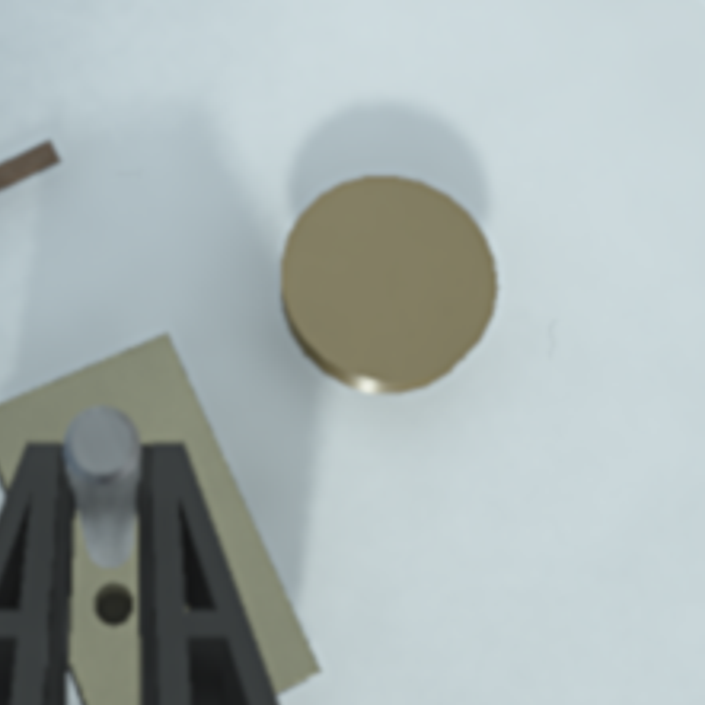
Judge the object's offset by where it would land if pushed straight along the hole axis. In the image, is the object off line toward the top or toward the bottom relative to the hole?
Toward the top

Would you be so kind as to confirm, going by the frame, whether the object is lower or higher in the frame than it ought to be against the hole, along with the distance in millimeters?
Higher, 3.6 mm
